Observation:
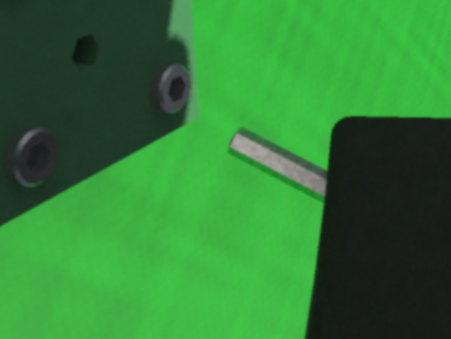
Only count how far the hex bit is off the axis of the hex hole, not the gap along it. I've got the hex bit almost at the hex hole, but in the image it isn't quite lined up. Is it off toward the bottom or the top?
bottom

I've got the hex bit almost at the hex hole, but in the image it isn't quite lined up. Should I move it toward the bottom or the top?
top

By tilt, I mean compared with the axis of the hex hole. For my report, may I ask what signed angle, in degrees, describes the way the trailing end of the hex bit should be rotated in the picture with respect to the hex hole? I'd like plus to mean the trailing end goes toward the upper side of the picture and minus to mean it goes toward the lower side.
+17°

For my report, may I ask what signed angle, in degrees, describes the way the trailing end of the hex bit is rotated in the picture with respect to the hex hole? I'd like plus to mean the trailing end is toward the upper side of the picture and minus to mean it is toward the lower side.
-17°

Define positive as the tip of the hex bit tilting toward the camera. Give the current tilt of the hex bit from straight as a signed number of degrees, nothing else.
23

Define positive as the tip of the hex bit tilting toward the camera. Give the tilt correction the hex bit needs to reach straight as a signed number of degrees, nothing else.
-23

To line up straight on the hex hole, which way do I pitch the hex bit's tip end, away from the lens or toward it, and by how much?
Away from the lens, 23°

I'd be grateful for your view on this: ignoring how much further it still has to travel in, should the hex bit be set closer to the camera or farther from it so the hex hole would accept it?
closer
